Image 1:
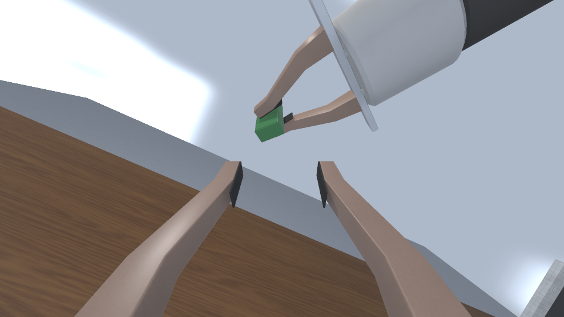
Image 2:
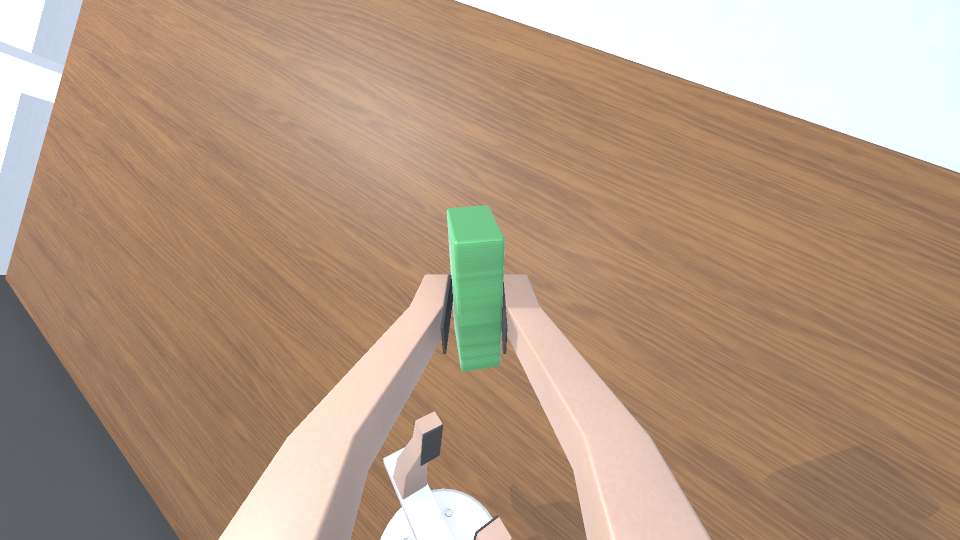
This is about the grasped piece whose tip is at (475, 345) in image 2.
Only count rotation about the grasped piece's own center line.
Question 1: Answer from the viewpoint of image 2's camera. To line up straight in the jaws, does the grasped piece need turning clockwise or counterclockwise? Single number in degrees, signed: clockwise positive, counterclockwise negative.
+10.5

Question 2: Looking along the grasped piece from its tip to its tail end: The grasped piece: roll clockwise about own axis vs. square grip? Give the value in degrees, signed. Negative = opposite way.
+10.5

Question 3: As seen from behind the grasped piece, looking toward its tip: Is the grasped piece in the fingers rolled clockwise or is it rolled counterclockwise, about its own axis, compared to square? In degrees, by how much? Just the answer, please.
counterclockwise, 10.5 degrees

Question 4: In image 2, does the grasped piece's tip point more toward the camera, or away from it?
away

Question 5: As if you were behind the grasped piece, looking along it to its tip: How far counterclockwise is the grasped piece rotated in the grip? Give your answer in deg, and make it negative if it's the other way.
+10.5
